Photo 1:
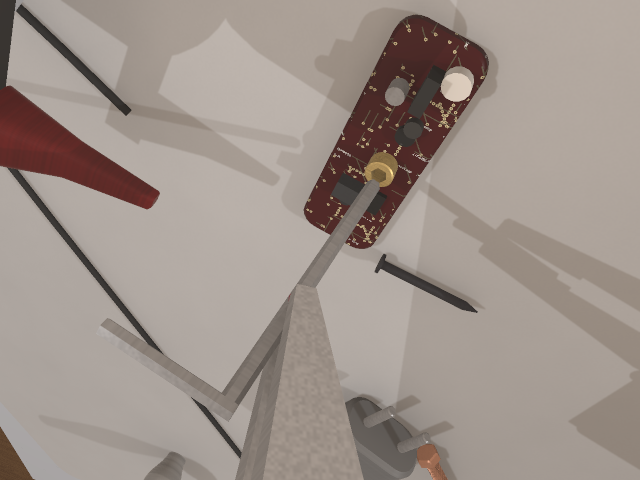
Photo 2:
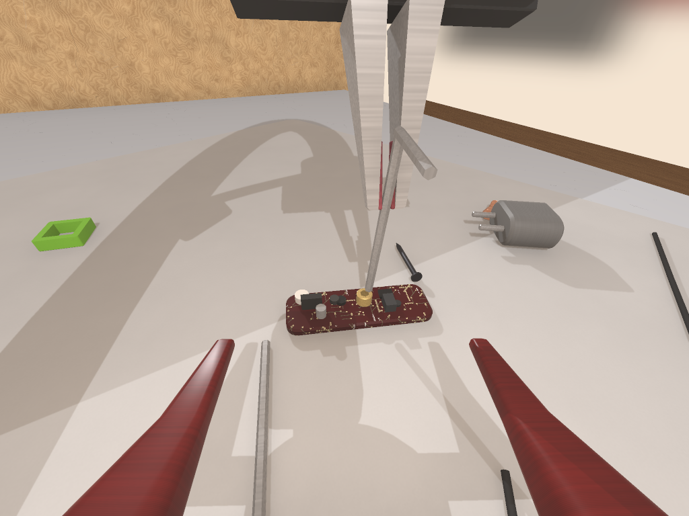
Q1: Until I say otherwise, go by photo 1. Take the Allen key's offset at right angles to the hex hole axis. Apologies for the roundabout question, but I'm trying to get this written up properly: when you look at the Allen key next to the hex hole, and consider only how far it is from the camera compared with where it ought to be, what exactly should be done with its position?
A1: Move it closer to the camera
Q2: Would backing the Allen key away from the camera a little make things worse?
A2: Yes
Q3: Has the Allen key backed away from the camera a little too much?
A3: Yes
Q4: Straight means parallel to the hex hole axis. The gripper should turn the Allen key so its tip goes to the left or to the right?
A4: So the tip goes to the left.
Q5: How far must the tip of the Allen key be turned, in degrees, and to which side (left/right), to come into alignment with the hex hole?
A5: 5 degrees, left
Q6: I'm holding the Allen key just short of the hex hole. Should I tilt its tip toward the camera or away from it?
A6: Away from the camera.
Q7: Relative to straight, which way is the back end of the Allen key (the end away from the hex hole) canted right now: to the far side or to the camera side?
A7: Far side
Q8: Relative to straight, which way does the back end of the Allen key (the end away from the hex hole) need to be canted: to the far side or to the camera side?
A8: Camera side
